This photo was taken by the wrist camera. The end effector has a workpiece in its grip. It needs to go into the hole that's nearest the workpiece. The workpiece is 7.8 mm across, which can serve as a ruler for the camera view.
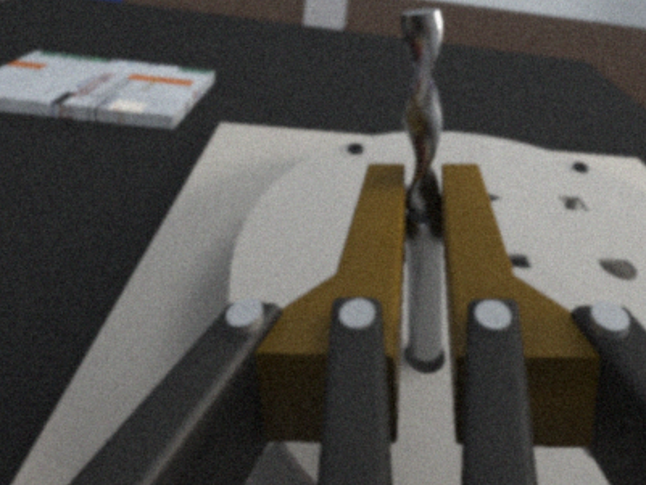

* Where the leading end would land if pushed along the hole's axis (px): (423, 356)
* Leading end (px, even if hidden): (425, 348)
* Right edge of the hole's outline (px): (445, 360)
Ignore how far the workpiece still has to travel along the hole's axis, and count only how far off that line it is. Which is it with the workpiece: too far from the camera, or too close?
Too close to the camera, 0.7 mm.
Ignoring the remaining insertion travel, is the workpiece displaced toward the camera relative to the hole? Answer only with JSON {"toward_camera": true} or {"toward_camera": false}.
{"toward_camera": true}
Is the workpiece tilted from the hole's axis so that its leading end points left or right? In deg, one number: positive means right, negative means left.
9
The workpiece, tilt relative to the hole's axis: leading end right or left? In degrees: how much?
Right, 9°
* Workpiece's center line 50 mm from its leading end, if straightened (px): (462, 152)
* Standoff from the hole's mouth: 0.24 cm
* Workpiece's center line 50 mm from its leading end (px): (422, 154)
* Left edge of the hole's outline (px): (403, 347)
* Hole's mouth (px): (424, 353)
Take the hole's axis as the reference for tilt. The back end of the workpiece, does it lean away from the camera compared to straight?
No
